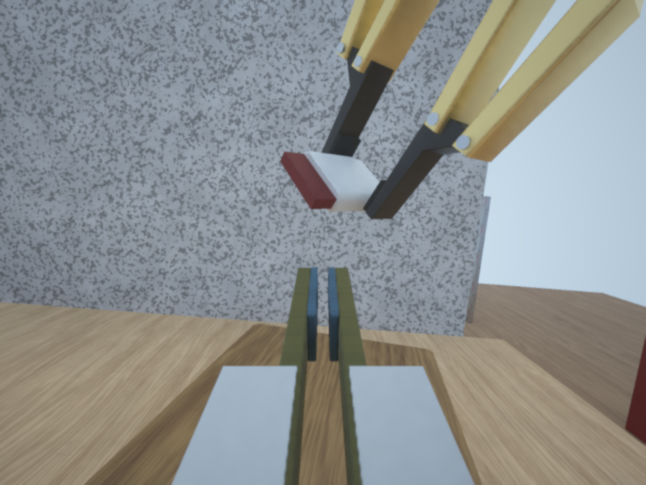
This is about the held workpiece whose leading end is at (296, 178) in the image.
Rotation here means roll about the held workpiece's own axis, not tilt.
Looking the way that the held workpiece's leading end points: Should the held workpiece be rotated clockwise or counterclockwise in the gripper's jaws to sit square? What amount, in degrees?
2 degrees clockwise

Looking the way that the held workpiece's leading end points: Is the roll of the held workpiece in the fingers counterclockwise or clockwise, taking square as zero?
Counterclockwise

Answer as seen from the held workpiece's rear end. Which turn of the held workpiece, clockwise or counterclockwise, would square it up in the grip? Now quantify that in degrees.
2 degrees clockwise
